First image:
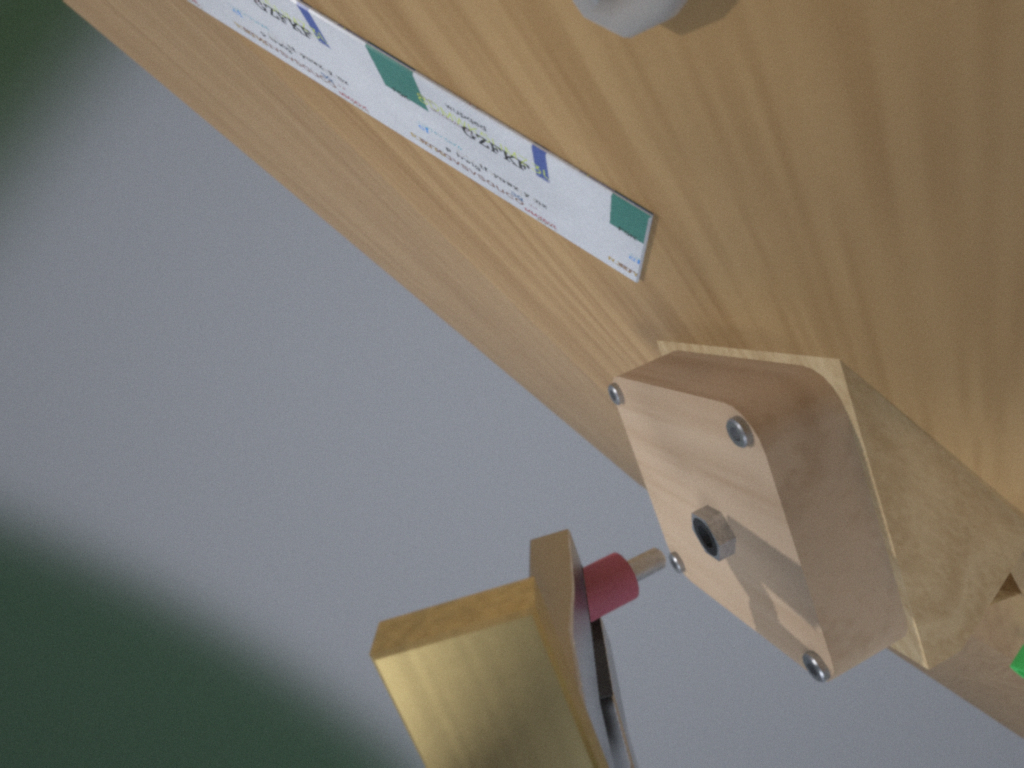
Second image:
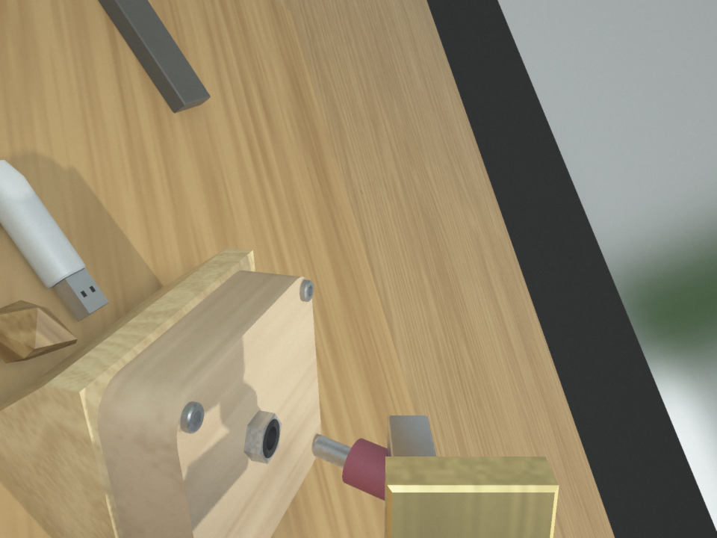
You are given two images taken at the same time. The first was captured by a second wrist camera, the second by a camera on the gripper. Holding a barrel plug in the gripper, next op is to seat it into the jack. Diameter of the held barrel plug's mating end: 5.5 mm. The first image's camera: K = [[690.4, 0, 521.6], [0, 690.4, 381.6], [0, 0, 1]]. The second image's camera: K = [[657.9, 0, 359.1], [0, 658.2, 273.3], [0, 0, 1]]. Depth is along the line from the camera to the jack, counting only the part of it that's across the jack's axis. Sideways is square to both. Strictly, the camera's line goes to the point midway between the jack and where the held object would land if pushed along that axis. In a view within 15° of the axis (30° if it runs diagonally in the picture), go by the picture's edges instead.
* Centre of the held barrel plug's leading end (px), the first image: (660, 556)
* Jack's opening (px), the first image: (705, 536)
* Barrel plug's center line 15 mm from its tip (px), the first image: (610, 582)
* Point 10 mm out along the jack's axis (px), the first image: (670, 554)
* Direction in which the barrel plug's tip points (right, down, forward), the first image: [0.87, -0.31, 0.38]
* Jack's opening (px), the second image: (271, 438)
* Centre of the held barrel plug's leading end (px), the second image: (316, 444)
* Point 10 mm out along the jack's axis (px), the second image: (307, 445)
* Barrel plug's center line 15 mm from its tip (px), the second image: (367, 466)
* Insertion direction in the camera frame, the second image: [-0.95, -0.10, 0.30]
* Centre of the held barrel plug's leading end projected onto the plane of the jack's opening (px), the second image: (273, 436)
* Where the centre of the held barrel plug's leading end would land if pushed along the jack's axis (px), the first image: (702, 535)
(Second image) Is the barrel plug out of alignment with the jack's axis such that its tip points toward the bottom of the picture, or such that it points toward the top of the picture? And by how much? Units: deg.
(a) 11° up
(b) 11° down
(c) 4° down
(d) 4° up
a
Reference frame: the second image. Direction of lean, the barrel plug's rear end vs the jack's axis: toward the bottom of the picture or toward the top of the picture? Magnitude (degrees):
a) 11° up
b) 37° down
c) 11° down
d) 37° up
c
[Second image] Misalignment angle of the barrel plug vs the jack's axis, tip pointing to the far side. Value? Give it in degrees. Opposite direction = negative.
4
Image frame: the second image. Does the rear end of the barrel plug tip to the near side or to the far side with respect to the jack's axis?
Near side
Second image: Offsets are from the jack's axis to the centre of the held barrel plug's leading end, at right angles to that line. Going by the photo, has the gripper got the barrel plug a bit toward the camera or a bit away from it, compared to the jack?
A bit away from the camera, 0.8 mm.
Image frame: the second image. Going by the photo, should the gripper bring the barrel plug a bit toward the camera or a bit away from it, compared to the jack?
A bit toward the camera, 0.8 mm.
